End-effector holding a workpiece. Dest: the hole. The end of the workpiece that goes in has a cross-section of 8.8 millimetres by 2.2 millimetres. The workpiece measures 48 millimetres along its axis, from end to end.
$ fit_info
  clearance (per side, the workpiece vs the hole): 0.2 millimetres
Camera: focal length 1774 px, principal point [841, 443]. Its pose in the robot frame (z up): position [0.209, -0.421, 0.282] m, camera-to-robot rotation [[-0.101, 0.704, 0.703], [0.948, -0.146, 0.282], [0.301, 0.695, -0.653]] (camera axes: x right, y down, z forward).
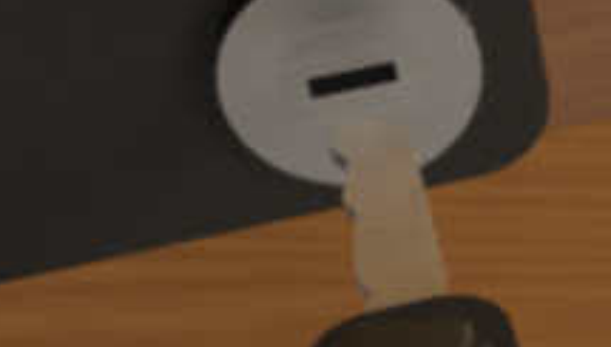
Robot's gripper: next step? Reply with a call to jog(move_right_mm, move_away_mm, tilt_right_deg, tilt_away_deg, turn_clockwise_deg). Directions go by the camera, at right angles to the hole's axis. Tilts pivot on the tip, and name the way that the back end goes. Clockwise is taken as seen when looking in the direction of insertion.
jog(0.0, -0.1, 0, 0, 0)

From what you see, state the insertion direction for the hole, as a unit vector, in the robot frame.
[0.00, 0.00, -1.00]

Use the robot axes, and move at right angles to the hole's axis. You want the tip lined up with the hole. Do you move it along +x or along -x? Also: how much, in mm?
0 mm

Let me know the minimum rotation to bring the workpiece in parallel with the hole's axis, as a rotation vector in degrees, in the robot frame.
[0, 0, 0]

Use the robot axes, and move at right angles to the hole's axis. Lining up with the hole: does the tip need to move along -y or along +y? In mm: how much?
0 mm
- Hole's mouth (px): [352, 79]
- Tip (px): [363, 129]
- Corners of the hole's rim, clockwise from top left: [305, 79], [393, 60], [399, 80], [311, 99]
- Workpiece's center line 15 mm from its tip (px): [383, 220]
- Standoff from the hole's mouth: 9 mm
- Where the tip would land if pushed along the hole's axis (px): [352, 80]
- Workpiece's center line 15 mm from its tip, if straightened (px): [382, 219]
